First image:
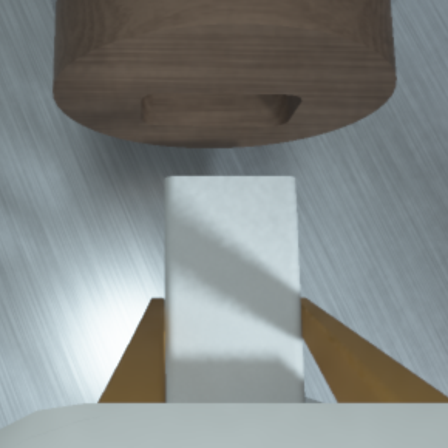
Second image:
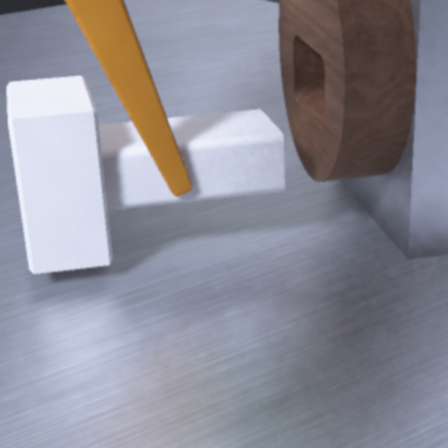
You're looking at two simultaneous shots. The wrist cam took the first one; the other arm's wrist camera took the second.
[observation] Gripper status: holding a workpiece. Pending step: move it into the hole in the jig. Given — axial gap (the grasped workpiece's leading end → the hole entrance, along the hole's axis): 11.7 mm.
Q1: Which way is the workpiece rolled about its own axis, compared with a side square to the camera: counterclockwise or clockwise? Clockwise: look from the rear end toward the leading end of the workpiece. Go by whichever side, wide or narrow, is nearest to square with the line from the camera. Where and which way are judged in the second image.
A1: clockwise
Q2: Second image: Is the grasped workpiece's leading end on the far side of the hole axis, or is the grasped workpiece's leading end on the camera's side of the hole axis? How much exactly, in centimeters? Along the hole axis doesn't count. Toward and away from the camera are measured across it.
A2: far side, 0.1 cm
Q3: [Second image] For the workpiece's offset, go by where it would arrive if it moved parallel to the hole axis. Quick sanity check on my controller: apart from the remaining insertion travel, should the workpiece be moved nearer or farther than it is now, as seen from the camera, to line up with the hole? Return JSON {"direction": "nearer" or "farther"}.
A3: {"direction": "nearer"}
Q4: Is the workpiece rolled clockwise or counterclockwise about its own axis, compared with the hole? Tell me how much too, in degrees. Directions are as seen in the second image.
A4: counterclockwise, 2°
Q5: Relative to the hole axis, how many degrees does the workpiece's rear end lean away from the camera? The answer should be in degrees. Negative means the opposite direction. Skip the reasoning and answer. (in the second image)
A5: 0
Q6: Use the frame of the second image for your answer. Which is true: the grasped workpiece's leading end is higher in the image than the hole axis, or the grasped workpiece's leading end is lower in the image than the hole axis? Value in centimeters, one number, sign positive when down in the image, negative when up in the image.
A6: 1.7
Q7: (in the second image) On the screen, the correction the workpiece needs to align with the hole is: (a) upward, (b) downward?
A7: (a) upward
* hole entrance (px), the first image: [218, 110]
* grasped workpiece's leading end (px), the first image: [227, 184]
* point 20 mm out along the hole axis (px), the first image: [220, 205]
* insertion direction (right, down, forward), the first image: [0.00, -0.98, 0.21]
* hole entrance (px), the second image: [308, 80]
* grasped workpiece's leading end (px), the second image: [271, 149]
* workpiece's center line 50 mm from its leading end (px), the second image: [89, 167]
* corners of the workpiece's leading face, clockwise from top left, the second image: [258, 107], [283, 133], [285, 193], [260, 162]
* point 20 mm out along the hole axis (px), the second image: [236, 87]
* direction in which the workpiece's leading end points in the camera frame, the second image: [0.98, -0.13, 0.17]
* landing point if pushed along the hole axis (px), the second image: [312, 144]
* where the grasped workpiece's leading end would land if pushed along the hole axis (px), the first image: [226, 135]
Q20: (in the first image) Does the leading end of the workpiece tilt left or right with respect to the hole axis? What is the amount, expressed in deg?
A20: 0°
